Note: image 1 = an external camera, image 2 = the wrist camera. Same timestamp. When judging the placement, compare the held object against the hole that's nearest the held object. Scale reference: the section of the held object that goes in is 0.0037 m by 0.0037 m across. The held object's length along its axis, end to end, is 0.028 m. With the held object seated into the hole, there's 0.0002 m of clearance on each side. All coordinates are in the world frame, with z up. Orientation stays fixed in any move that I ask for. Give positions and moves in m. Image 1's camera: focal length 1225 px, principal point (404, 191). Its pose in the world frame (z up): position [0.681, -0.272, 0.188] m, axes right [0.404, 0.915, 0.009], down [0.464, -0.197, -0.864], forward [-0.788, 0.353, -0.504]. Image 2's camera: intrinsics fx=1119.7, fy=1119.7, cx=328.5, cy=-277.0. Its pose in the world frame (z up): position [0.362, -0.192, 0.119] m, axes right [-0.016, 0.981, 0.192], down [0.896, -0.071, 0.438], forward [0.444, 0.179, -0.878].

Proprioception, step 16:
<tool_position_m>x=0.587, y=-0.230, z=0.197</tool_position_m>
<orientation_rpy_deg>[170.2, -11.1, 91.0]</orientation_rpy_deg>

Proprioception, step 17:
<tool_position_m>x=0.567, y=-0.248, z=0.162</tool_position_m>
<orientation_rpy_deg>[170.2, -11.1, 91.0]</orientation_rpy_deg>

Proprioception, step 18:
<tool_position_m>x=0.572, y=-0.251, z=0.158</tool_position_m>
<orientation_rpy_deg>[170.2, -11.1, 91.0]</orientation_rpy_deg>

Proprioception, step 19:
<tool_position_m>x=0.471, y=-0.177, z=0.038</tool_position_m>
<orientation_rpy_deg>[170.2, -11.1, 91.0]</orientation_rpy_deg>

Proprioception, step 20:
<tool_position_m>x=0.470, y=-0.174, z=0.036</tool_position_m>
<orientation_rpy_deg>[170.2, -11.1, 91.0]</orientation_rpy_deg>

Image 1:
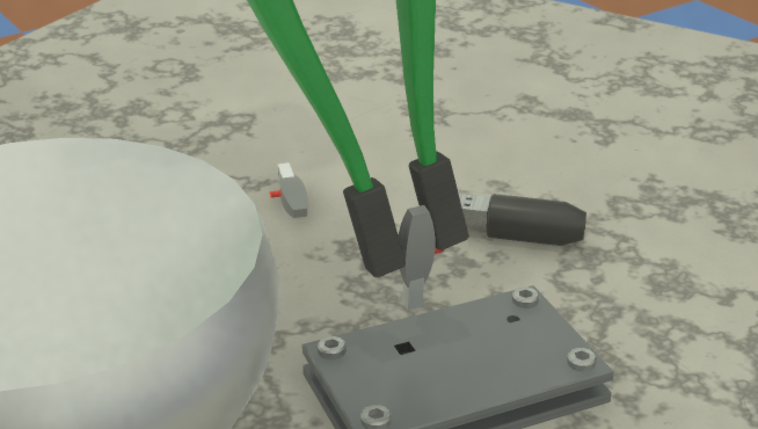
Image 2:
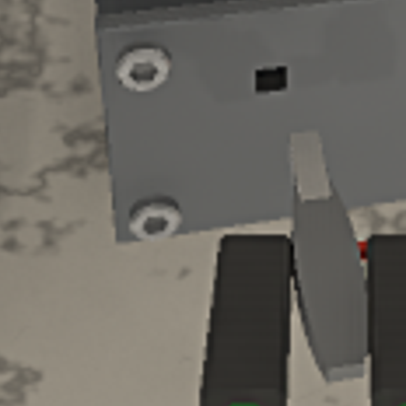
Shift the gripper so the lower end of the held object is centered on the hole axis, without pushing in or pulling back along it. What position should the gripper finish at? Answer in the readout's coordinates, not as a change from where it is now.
x=0.471, y=-0.176, z=0.036
